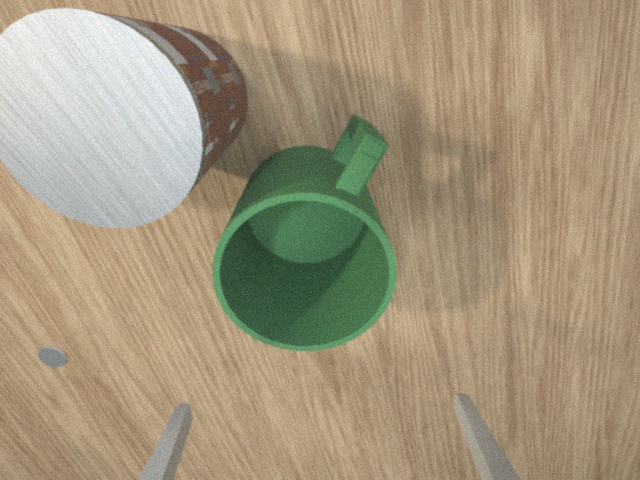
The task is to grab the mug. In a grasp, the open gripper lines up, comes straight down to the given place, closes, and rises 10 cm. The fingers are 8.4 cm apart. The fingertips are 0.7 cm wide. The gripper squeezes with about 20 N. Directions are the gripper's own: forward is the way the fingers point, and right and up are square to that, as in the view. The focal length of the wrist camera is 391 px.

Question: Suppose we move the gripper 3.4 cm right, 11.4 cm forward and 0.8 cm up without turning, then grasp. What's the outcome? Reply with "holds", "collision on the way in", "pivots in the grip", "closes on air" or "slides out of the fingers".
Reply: holds

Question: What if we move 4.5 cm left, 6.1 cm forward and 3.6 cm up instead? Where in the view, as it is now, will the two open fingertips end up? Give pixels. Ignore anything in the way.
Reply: (109, 232) and (310, 225)

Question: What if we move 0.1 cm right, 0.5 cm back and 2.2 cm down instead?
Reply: (200, 471) and (453, 461)

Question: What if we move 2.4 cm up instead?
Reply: (177, 351) and (464, 341)

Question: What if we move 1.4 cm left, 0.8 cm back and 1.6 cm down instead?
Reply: (148, 468) and (412, 458)
